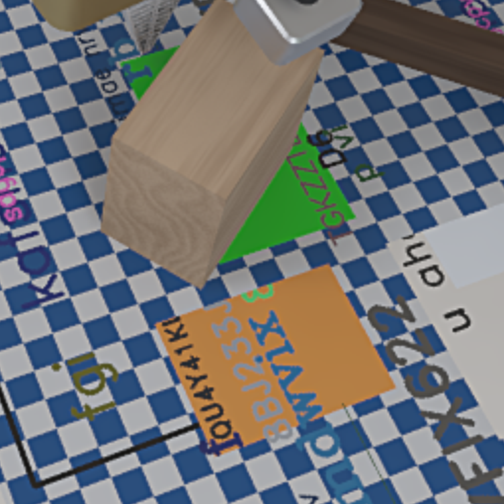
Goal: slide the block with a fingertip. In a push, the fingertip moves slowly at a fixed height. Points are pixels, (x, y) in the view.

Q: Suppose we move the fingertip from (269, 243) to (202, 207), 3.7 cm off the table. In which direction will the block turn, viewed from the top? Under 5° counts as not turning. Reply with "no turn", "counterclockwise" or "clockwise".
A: clockwise
